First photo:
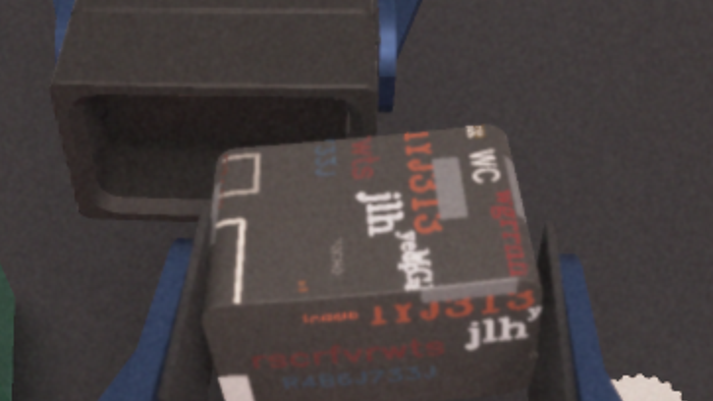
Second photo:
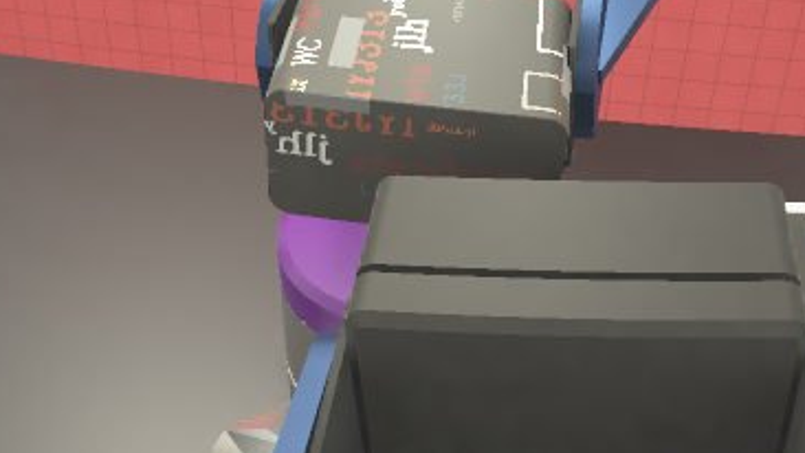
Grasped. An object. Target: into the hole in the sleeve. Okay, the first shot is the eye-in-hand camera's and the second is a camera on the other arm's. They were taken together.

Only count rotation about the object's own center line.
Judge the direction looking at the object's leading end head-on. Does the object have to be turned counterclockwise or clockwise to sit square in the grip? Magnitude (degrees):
Counterclockwise, 6°
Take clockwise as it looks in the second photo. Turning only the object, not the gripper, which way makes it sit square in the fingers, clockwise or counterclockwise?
Counterclockwise
